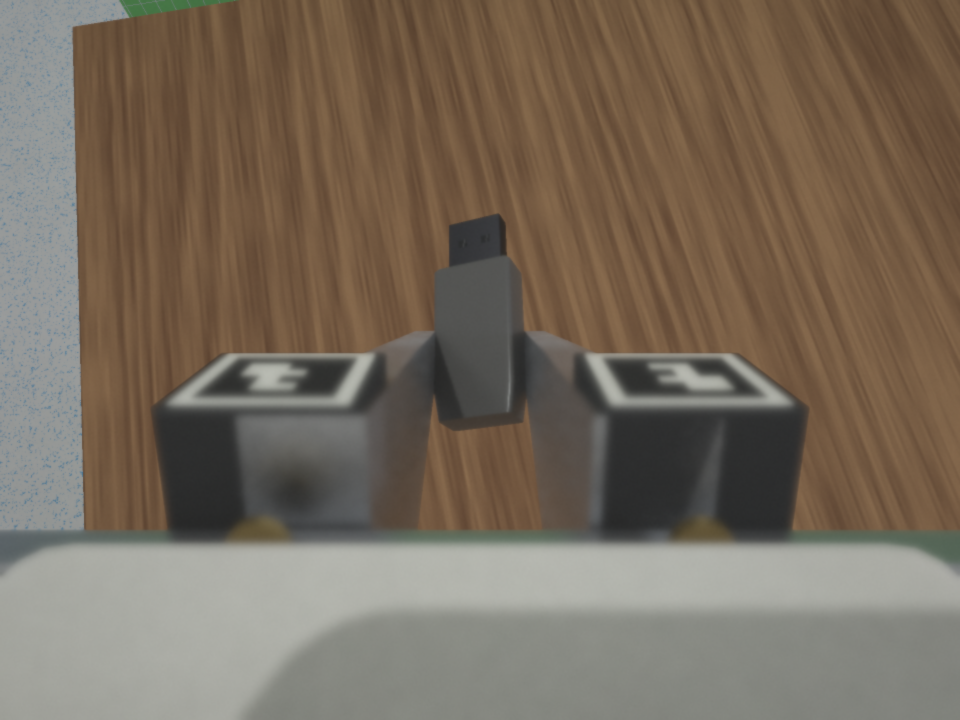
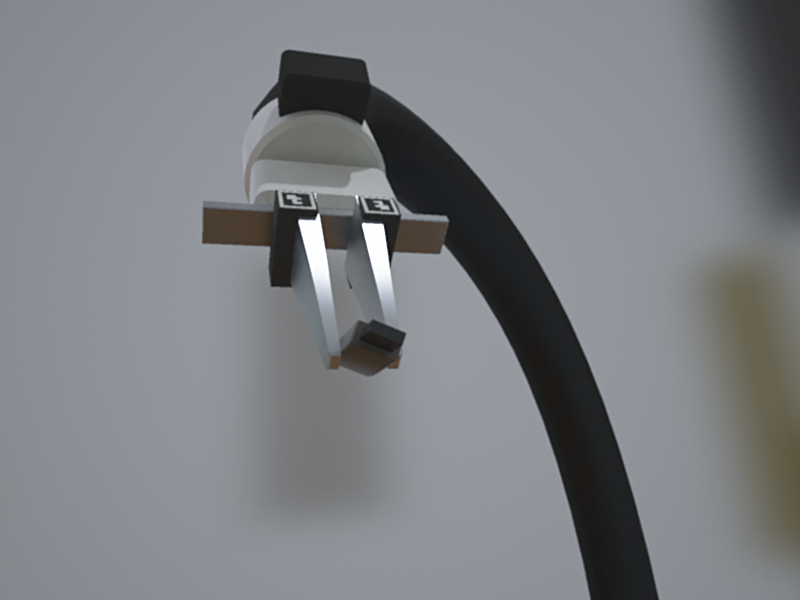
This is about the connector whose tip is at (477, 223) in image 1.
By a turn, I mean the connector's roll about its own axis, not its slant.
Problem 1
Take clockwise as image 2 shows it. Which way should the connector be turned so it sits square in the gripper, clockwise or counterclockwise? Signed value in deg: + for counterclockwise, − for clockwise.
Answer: 22

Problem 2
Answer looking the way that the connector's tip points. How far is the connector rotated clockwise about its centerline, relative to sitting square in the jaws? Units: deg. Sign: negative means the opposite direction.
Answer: -22

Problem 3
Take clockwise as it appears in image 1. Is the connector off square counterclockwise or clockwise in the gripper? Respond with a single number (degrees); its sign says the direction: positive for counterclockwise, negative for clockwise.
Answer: 22

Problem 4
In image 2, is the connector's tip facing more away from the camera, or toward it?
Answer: toward

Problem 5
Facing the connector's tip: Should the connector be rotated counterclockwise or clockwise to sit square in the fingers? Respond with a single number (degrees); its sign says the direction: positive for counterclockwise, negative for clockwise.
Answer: 22
